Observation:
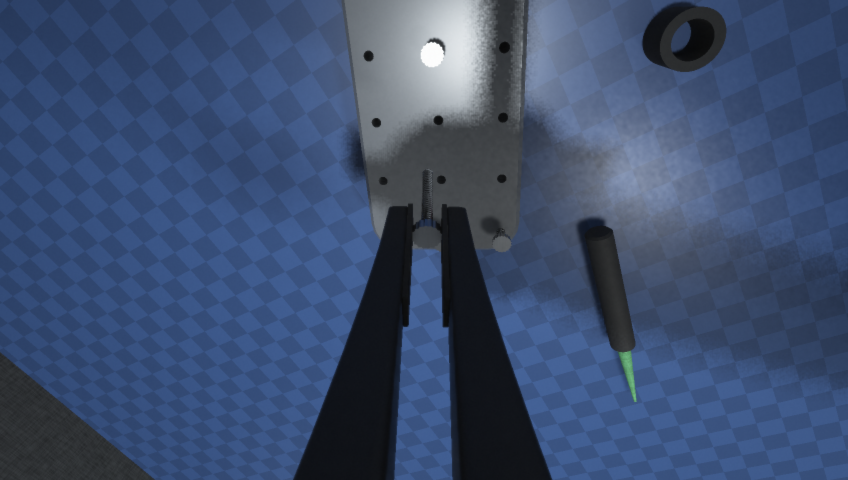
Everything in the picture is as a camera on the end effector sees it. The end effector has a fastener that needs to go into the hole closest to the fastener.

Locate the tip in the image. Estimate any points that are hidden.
[427, 172]

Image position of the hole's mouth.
[438, 120]

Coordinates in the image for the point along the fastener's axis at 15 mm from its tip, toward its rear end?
[427, 207]

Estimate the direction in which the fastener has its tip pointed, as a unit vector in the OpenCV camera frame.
[0.02, -0.66, 0.75]

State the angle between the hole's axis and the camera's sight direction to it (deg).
14

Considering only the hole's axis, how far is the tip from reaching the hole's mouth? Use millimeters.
Can't tell exactly when looking along the axis: about 34 to 51 mm. A side view would settle it.

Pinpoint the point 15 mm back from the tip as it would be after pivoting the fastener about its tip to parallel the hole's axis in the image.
[421, 194]

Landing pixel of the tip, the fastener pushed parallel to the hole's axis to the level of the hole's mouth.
[439, 133]

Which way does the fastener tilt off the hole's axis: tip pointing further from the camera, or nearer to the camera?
nearer

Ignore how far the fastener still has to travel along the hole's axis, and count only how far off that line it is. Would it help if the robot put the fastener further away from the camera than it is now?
No

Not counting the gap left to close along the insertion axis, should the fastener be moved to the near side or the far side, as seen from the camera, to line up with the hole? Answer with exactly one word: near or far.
near

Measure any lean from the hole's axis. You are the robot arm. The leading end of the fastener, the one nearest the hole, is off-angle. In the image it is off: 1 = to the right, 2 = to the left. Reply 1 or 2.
2
